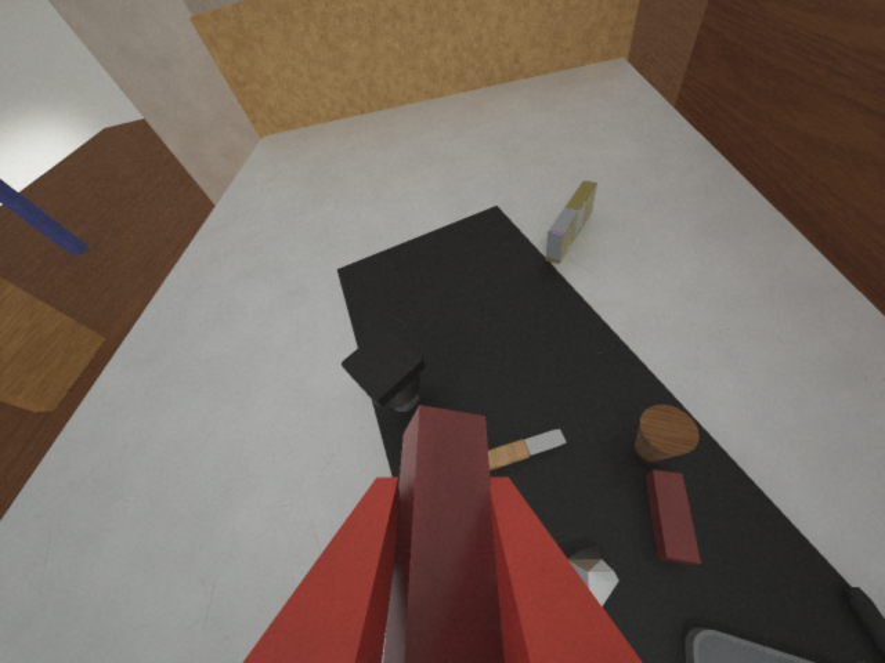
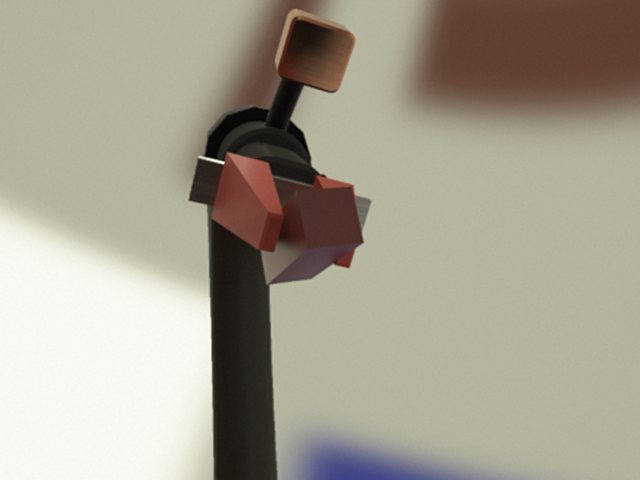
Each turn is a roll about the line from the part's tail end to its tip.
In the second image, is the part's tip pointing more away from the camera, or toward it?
Toward

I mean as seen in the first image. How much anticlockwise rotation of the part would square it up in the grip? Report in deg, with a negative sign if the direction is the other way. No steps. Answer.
18

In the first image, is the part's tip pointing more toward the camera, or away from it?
Away
